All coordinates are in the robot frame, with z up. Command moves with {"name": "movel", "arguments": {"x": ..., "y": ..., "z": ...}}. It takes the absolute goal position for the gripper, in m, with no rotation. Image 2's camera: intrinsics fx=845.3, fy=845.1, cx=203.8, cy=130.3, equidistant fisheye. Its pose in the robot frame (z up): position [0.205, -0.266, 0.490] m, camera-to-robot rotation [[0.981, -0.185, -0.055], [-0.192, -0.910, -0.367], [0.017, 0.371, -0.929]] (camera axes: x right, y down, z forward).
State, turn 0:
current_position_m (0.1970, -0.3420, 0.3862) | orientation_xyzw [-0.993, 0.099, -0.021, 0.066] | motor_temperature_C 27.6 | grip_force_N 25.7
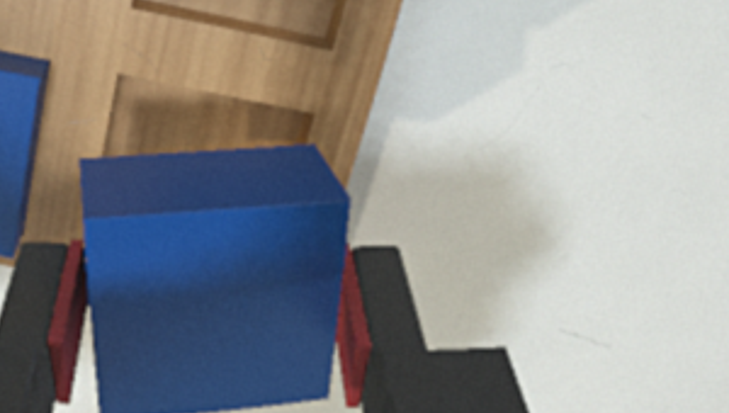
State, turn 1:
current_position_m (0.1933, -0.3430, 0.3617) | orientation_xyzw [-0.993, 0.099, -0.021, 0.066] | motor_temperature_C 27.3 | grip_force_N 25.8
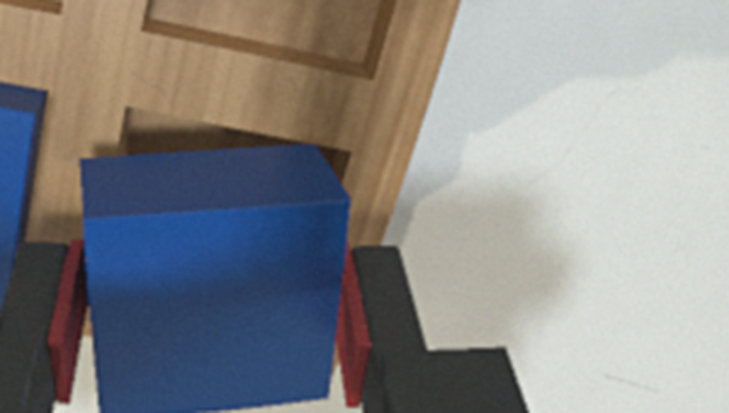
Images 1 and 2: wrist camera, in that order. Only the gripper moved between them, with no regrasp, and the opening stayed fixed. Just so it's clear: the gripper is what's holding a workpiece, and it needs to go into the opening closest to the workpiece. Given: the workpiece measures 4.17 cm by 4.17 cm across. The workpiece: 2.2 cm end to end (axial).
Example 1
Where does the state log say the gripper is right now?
(0.1933, -0.3430, 0.3617)
